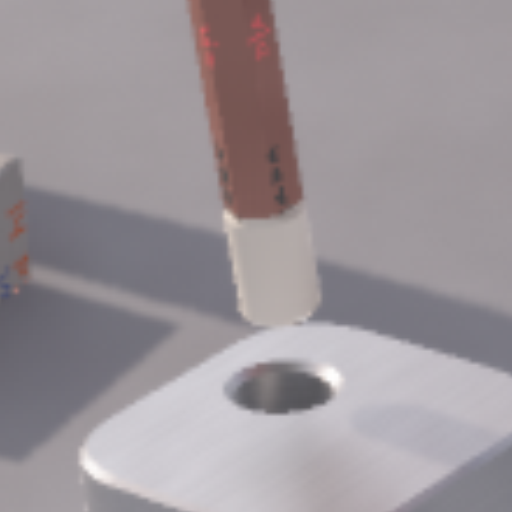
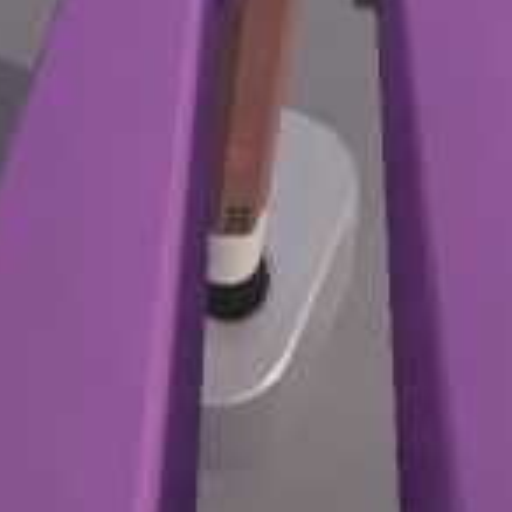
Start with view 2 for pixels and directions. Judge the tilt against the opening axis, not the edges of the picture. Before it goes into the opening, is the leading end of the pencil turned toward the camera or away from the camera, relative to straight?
toward
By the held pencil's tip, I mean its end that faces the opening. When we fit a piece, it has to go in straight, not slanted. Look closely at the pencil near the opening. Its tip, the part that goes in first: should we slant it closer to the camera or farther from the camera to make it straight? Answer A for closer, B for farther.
B
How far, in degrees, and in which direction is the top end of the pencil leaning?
6° to the right
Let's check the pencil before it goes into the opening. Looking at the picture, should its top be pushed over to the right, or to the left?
Left
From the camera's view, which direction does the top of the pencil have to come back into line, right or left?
Left
